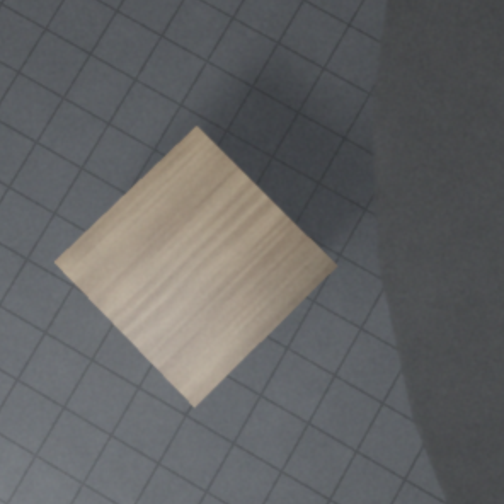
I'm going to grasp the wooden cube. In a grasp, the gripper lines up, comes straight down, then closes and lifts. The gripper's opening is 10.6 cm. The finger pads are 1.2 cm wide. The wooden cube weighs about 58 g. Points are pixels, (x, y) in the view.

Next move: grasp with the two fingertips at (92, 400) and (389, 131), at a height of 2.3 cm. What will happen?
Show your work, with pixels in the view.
Way in: clear.
The fingers overlap it by 2.3 cm from their tips.
Width at the pads: 4.6 cm
Once gripped, the pads press on it head-on.
Weight: about 58 g
Center of mass: (190, 275), 0.7 cm horizontally from the middle of where it's gripped
The pads can hold that.
Answer: It's held firmly, and lifts cleanly.
